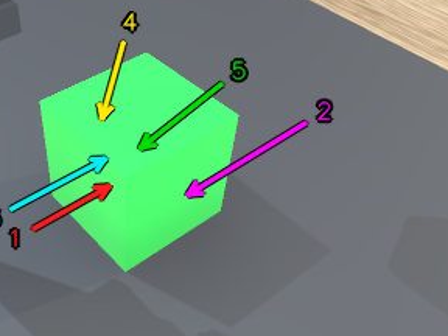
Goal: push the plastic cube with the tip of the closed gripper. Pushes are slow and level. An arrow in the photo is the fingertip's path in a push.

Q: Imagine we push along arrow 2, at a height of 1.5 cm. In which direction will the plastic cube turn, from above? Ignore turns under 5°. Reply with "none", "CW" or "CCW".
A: CW
